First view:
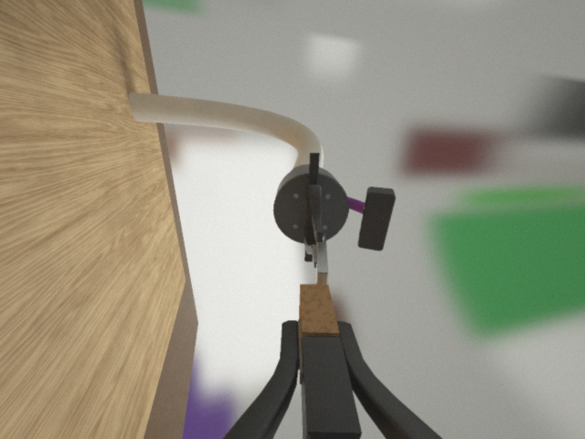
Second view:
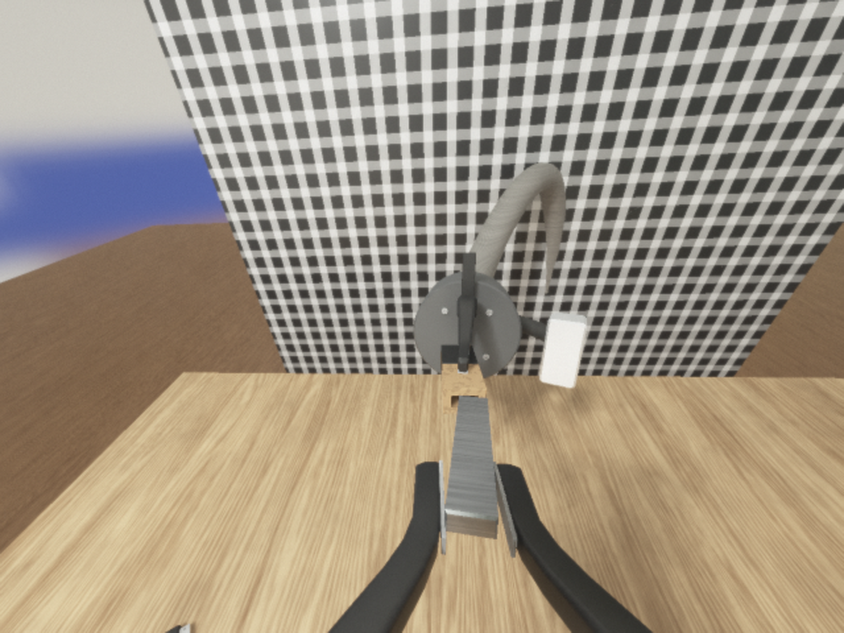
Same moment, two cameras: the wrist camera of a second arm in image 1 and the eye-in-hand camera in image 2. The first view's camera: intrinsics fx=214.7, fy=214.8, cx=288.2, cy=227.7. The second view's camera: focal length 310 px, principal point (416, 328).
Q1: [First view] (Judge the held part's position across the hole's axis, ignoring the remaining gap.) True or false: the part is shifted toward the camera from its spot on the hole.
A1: True

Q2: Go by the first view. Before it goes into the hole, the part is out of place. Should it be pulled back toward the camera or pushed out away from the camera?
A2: Pushed out

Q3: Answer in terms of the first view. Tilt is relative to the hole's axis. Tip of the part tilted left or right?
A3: Left

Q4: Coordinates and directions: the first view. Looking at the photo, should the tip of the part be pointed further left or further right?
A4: It should be pointed further right.

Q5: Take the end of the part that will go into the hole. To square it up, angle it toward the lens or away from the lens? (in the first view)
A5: Away from the lens

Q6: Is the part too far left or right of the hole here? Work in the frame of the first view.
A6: right

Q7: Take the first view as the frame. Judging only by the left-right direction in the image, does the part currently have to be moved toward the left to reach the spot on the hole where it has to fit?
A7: Yes
